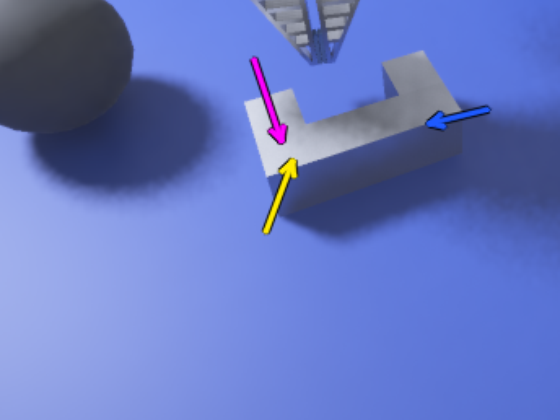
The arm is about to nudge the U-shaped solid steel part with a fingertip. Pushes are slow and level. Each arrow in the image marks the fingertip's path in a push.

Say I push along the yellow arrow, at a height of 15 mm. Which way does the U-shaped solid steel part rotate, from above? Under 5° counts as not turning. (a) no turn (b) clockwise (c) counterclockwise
b
